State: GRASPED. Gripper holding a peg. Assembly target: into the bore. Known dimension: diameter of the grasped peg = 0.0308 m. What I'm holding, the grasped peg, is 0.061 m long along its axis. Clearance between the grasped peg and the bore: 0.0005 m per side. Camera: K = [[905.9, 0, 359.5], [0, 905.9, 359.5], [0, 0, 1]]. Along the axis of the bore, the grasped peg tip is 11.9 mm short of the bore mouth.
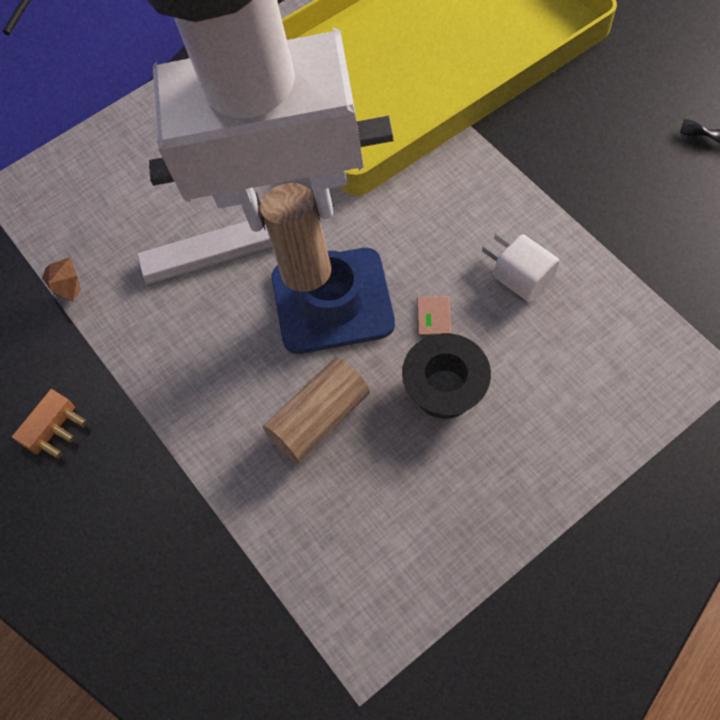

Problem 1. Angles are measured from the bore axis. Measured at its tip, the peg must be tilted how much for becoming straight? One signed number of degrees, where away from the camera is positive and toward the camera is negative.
+8°

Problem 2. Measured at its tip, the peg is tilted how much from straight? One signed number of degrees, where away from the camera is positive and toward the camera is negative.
-8°

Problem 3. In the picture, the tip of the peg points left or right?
right

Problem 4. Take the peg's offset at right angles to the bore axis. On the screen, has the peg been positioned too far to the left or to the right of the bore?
It has been positioned too far to the left.

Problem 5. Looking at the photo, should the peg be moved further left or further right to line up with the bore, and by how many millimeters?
Further right, 13 mm

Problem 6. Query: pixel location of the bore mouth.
(328, 278)

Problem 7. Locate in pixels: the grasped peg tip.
(306, 271)

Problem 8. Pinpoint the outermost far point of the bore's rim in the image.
(325, 257)

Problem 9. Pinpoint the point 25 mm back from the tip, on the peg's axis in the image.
(298, 245)

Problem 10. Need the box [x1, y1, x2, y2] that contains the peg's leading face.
[281, 252, 330, 291]

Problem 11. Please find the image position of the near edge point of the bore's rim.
(332, 300)

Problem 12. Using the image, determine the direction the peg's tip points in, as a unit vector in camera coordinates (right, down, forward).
[0.12, 0.55, 0.83]

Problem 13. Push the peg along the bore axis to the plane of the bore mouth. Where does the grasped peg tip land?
(308, 281)
